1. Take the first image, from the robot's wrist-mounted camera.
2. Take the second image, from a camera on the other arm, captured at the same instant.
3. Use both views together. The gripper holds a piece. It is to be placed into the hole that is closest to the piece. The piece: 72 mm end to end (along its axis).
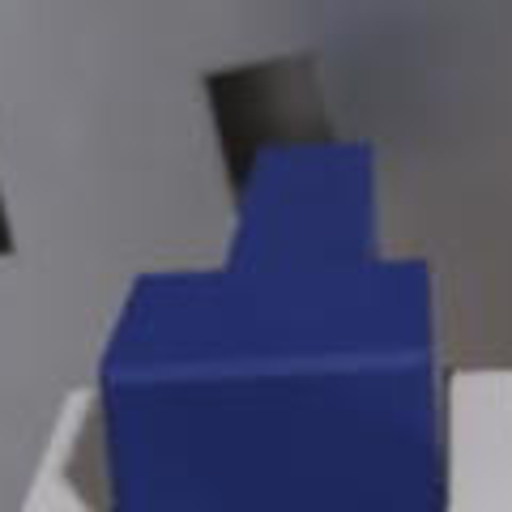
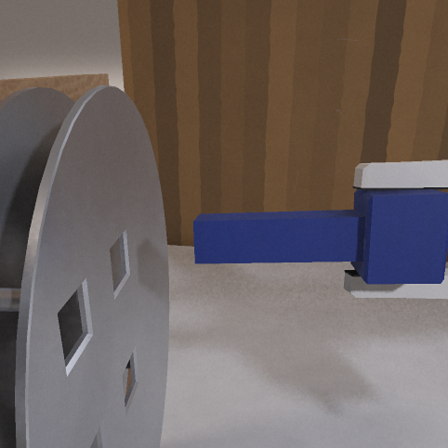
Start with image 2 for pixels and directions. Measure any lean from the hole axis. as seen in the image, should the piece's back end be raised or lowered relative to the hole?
it should be lowered.
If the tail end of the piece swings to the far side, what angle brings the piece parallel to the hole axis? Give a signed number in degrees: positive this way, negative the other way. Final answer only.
1
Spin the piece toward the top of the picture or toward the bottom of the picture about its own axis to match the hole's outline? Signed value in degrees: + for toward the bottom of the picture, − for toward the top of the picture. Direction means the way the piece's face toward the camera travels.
8
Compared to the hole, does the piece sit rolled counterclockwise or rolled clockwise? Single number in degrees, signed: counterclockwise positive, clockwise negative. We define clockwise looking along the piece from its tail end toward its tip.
-8
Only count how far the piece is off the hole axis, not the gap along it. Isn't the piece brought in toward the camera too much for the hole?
No
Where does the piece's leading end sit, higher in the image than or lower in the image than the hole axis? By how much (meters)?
0.0083 m higher
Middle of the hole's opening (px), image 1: (273, 139)
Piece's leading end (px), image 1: (321, 218)
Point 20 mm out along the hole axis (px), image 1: (255, 186)
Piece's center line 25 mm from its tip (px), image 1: (309, 295)
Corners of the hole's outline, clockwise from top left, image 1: (201, 77), (313, 58), (343, 200), (234, 218)
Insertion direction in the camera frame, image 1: [-0.04, -0.29, 0.96]
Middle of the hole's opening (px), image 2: (120, 263)
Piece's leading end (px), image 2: (197, 238)
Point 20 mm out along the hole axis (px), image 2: (181, 264)
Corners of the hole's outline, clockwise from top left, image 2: (125, 232), (129, 273), (115, 295), (110, 251)
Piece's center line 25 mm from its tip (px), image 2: (277, 236)
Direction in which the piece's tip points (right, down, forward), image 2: [-0.99, 0.00, 0.14]
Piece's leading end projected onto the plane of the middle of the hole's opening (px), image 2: (121, 237)
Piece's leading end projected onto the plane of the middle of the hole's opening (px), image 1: (336, 157)
